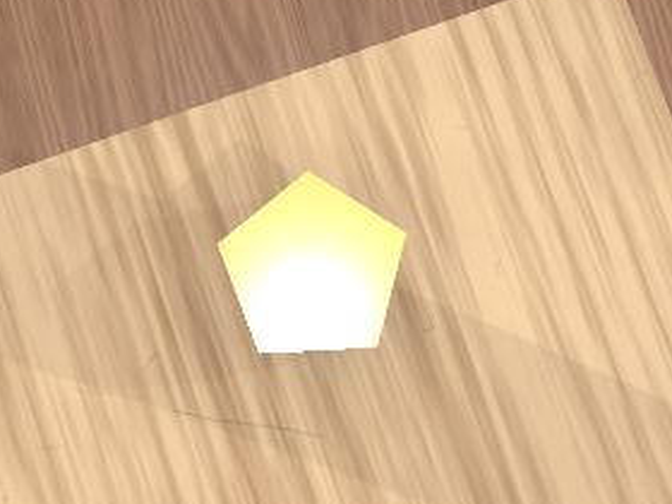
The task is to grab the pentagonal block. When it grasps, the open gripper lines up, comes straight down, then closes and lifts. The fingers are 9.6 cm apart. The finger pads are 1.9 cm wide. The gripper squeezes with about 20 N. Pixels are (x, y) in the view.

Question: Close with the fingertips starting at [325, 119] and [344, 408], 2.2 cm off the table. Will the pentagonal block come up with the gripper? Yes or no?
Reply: Yes
